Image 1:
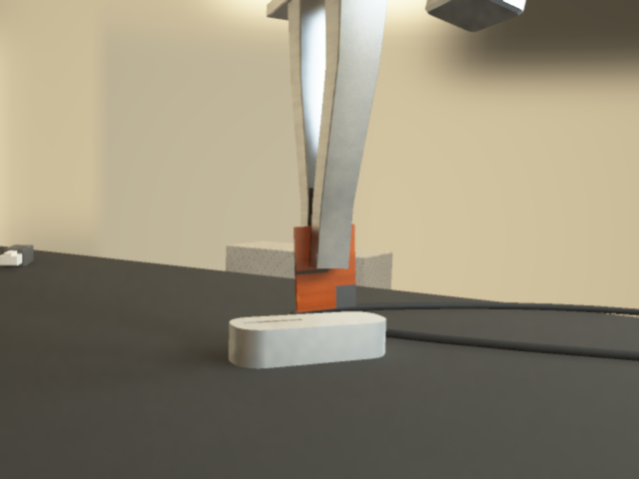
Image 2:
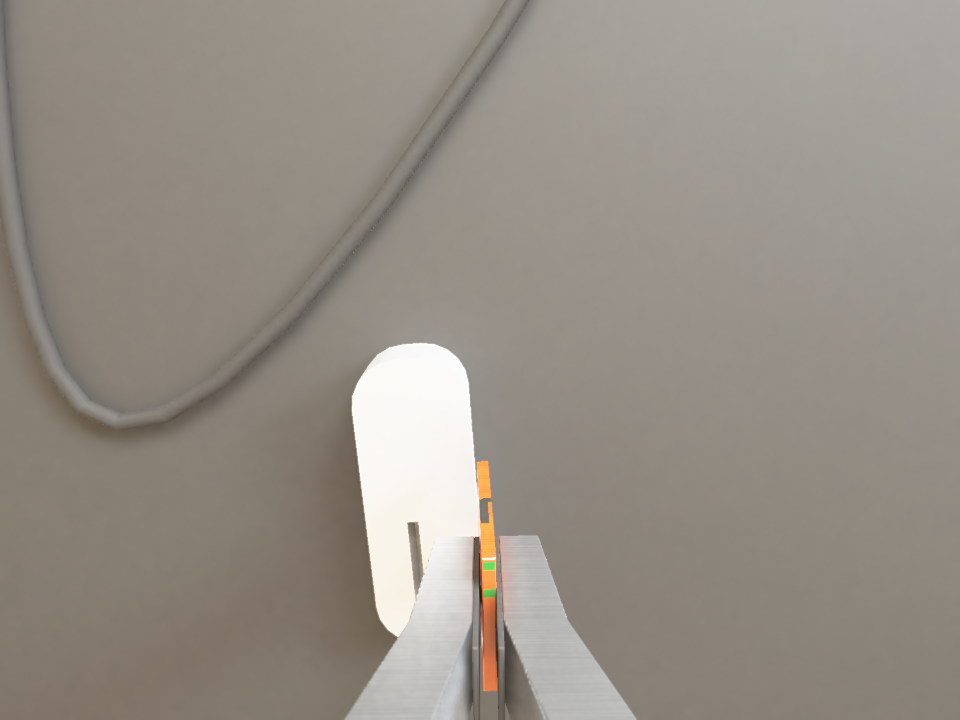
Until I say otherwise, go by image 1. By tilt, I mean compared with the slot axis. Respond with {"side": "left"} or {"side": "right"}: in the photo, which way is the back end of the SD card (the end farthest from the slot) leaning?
{"side": "left"}
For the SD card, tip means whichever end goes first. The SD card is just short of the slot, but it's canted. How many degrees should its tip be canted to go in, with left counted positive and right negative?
+3°
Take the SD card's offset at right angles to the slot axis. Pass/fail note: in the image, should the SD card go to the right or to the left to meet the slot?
To the left
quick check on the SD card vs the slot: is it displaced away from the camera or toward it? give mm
toward the camera, 7.4 mm
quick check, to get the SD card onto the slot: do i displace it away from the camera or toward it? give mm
away from the camera, 7.4 mm
